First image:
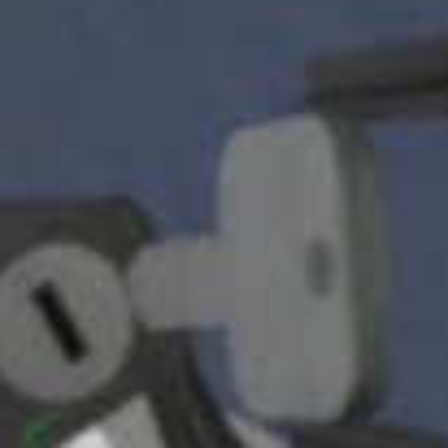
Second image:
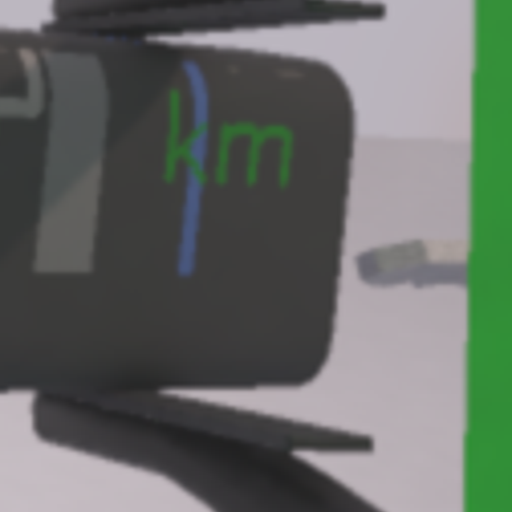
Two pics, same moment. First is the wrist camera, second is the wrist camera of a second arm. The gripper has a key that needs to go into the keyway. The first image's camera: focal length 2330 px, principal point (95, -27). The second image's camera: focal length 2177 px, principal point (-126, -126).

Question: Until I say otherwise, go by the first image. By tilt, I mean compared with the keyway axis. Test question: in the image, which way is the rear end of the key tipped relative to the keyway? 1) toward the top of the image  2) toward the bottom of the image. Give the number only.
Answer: 1
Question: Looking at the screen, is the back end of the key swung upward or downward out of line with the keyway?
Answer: upward
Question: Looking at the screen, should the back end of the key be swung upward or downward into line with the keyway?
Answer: downward
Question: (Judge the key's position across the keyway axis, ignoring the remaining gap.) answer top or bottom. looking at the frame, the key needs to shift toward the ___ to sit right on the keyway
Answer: bottom
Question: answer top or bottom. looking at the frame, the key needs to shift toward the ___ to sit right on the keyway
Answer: bottom
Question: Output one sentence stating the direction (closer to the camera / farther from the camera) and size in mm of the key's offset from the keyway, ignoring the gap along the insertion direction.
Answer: The key is 1.2 mm farther from the camera.
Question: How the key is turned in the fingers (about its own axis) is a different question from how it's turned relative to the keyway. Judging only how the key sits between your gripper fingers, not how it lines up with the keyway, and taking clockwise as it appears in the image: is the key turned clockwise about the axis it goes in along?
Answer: No
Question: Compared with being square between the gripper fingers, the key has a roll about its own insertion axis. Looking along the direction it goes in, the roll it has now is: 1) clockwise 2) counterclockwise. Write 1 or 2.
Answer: 2
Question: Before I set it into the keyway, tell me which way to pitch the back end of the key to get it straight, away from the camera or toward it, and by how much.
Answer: Away from the camera by 3°
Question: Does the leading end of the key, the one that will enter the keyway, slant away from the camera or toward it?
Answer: away
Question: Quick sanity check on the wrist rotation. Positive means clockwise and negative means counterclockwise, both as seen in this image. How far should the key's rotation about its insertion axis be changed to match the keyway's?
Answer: -29°
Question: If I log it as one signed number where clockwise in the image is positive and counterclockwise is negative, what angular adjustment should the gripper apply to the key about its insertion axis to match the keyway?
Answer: -29°
